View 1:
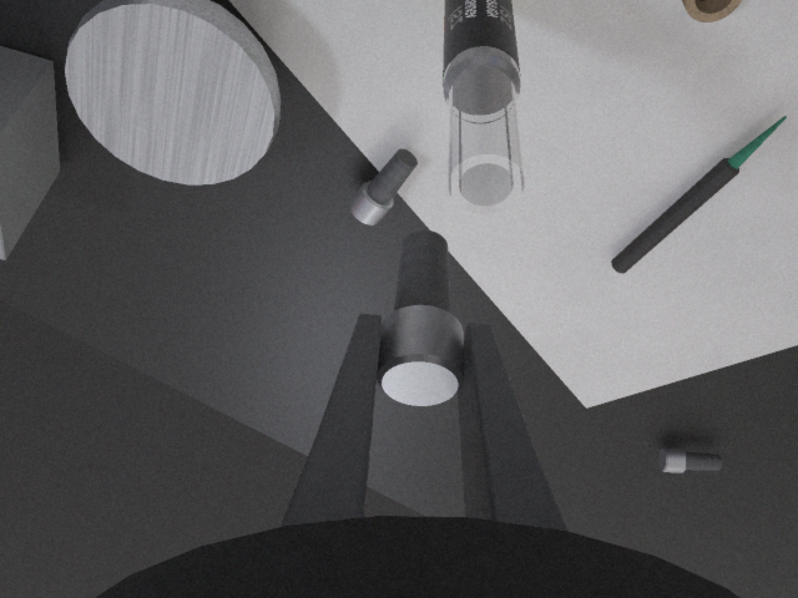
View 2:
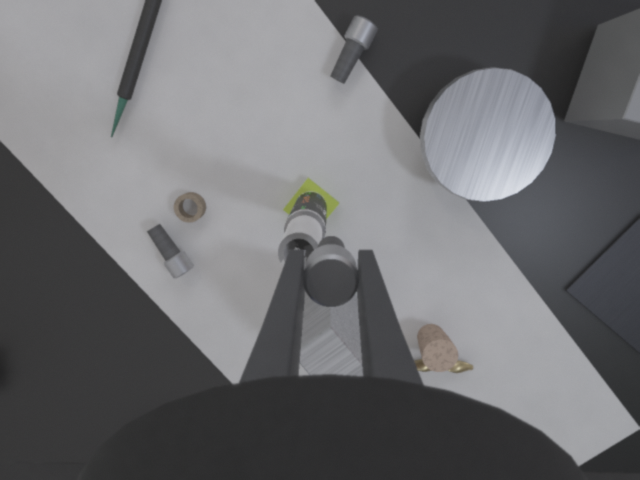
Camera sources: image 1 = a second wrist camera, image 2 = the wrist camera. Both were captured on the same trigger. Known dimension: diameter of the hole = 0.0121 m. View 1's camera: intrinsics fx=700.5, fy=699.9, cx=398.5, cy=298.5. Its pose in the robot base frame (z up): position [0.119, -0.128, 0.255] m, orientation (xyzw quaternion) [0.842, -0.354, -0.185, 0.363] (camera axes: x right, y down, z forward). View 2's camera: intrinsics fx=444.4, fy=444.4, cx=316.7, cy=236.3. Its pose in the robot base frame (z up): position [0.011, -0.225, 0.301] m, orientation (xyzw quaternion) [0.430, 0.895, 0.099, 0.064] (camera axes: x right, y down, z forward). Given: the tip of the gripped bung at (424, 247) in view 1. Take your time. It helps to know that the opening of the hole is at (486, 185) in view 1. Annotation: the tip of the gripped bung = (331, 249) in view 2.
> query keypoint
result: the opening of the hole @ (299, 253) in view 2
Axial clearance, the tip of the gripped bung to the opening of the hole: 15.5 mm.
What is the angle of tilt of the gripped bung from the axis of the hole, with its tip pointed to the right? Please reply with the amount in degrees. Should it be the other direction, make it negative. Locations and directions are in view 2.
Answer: 0

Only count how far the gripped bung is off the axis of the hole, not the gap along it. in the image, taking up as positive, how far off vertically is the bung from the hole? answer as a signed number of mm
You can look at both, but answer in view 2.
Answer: +5.9 mm

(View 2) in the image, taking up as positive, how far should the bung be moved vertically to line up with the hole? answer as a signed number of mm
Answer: -5.9 mm

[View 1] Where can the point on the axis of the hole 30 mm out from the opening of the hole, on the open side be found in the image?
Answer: (490, 282)

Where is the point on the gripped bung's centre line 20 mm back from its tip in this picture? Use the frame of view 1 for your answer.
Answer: (422, 317)

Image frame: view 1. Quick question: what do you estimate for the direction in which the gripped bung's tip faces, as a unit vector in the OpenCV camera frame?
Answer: [0.05, -0.74, 0.67]

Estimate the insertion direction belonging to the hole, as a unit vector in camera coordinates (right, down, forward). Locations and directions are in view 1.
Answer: [0.05, -0.74, 0.67]

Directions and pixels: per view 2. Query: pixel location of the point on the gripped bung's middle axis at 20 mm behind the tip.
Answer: (331, 265)

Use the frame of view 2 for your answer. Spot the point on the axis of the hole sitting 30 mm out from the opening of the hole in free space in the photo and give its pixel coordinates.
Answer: (292, 277)

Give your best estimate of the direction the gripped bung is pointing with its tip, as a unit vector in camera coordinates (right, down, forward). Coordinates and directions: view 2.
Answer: [0.03, -0.23, 0.97]

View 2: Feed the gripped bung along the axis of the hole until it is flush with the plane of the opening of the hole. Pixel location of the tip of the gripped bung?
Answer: (331, 238)

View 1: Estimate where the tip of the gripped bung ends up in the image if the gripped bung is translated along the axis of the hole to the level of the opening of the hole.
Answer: (426, 200)
